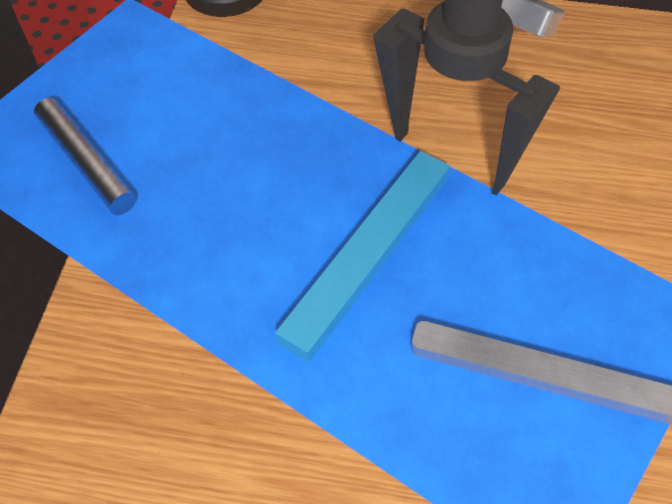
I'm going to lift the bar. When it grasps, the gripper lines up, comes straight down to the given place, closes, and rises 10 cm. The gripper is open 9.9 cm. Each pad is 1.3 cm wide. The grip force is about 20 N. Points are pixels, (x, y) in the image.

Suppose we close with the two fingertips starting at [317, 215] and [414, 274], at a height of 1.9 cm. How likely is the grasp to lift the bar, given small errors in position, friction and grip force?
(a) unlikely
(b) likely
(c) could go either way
c
